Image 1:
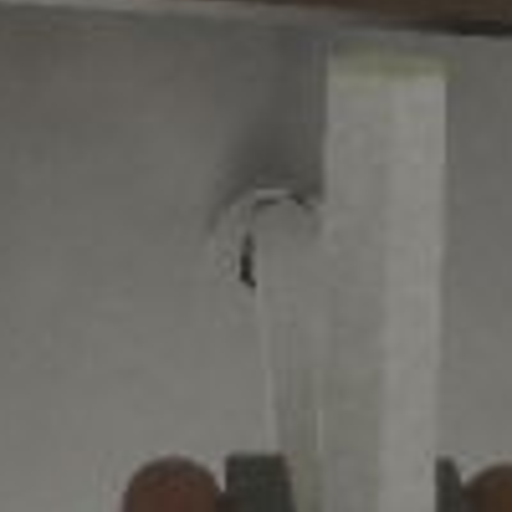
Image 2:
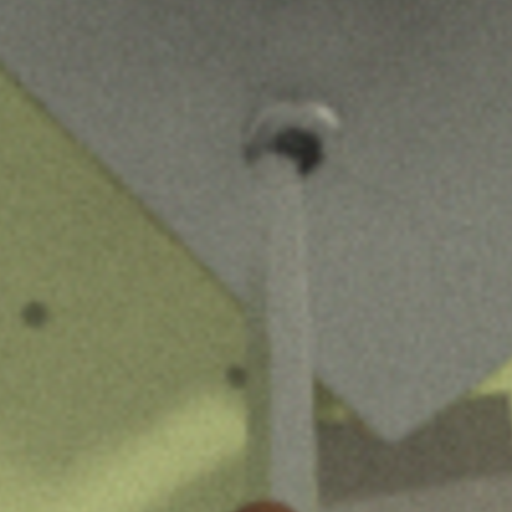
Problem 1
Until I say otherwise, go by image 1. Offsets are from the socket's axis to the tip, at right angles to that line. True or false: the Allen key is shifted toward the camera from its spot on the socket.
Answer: True

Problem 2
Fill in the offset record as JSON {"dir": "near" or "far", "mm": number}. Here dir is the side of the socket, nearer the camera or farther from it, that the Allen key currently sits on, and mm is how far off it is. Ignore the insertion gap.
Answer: {"dir": "near", "mm": 2}

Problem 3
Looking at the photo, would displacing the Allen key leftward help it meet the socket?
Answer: Yes

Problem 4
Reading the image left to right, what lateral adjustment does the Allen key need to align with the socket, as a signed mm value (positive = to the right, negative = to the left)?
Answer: -1 mm
